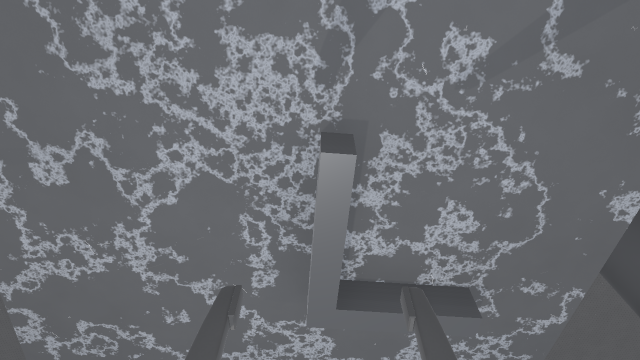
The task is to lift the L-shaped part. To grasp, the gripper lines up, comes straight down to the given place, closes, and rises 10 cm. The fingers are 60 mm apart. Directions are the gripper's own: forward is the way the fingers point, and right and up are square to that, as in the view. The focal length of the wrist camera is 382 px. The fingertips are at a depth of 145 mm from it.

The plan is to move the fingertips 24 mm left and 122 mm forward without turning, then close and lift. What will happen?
A finger hits the L-shaped part on the way in.
